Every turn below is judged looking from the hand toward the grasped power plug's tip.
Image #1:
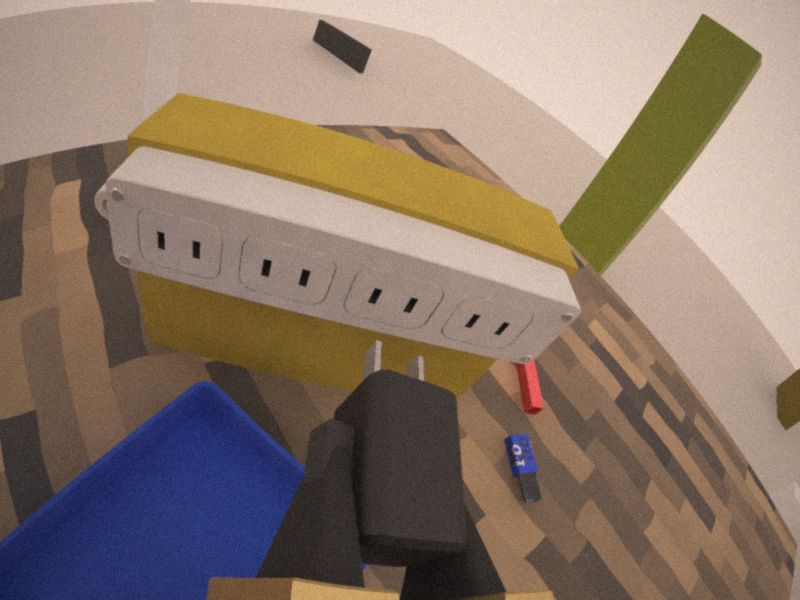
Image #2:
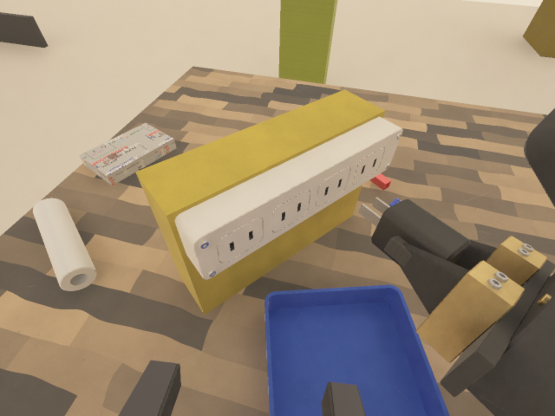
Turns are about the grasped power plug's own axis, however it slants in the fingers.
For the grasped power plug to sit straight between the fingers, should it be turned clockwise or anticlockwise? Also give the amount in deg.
Clockwise, 9°

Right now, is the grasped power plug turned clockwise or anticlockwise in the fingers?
Anticlockwise

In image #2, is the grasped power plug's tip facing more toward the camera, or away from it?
Away
